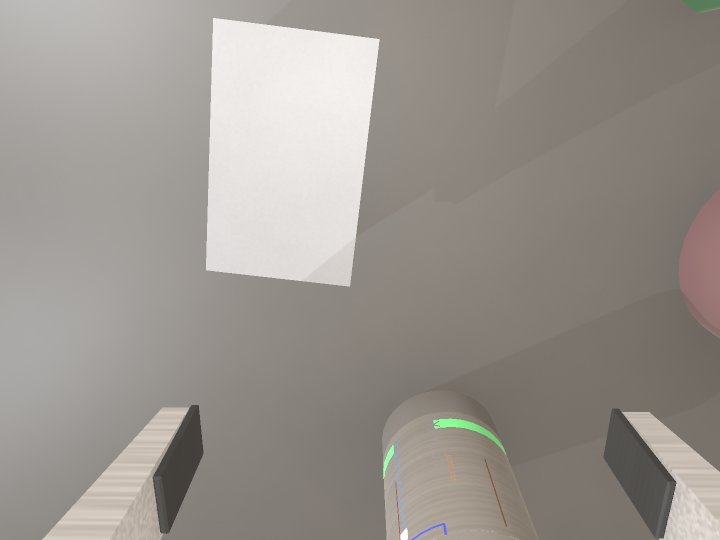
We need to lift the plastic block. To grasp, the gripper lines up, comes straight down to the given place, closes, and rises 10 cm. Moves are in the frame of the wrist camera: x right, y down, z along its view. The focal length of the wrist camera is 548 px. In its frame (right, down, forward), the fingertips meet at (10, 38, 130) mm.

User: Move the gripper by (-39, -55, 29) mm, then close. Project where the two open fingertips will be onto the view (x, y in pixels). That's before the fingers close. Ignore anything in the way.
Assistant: (95, 211) and (425, 213)

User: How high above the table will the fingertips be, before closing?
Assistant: 33 mm

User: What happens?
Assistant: It's held firmly, and lifts cleanly.
